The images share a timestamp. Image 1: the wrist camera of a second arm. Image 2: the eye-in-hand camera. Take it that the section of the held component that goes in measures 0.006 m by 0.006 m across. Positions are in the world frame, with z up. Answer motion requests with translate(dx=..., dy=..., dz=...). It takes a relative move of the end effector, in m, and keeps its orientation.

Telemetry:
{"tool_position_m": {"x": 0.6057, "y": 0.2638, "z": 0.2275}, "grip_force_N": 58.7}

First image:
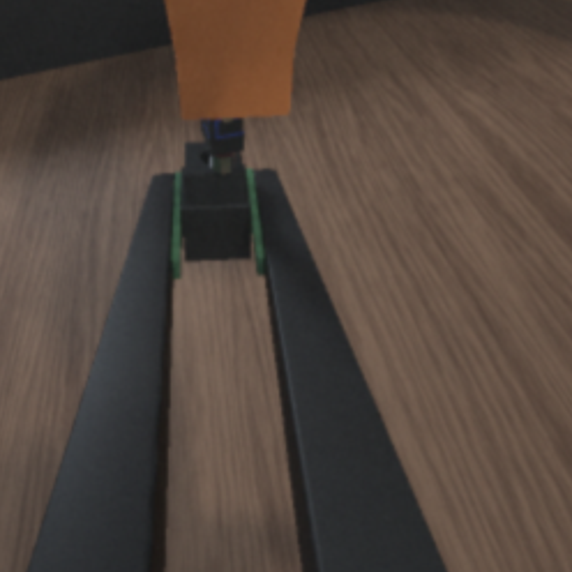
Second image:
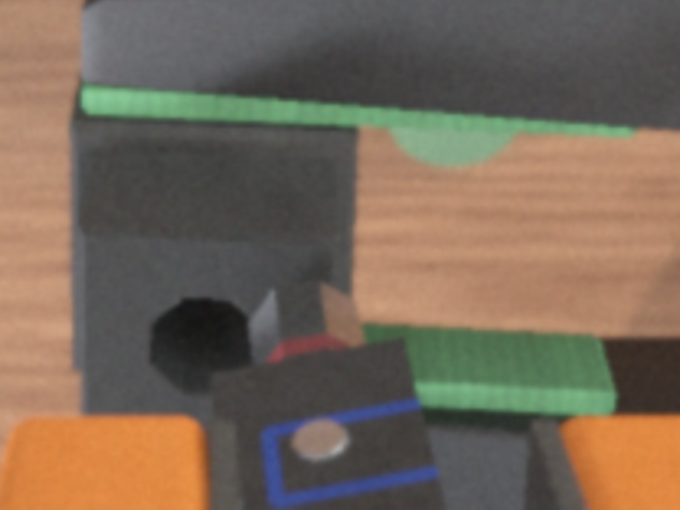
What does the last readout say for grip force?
58.7 N
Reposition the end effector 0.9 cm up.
translate(dx=0.0000, dy=0.0000, dz=0.0090)
